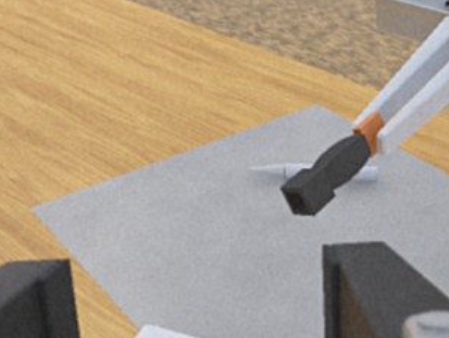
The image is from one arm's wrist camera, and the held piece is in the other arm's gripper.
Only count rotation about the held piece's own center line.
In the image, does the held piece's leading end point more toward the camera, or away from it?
toward

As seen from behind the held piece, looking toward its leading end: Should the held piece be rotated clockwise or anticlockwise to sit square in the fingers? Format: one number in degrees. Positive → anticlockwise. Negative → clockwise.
24

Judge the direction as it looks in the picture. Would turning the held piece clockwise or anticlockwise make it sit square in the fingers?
clockwise

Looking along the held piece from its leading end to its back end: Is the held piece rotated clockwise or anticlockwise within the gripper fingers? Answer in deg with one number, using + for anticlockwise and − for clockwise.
24
